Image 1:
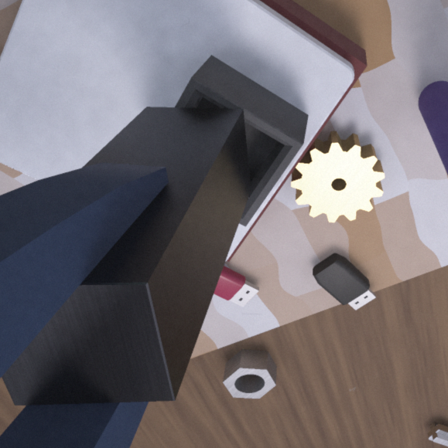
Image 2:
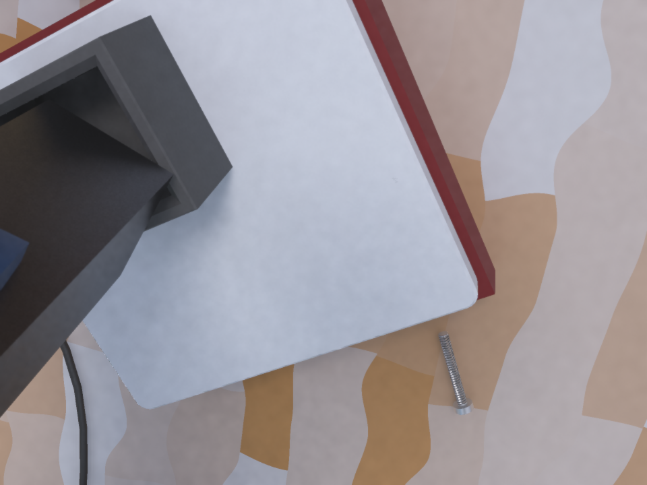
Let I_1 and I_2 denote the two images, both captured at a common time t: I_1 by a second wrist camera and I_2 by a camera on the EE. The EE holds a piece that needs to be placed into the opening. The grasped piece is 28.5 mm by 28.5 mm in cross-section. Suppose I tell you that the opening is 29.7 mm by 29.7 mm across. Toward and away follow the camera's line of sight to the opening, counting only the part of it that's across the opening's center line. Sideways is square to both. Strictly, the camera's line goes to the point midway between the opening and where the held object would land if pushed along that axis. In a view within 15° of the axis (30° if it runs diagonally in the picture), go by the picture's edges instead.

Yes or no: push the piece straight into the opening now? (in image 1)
No. Roll the piece 33 degrees clockwise, as seen from its tail end. Shift the piece 6.3 mm right. Then push it straight in.
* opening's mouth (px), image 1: (220, 158)
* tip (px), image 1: (201, 150)
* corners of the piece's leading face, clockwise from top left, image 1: (146, 106), (243, 108), (251, 189), (162, 188)
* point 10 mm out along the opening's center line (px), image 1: (213, 172)
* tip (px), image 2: (87, 191)
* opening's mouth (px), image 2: (74, 162)
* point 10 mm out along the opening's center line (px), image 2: (51, 179)
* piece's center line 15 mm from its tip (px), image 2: (52, 220)
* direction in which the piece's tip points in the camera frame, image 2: [0.17, -0.44, 0.88]
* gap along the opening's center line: 1.3 mm
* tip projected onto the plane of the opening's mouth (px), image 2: (90, 188)
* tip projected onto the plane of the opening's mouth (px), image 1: (202, 148)
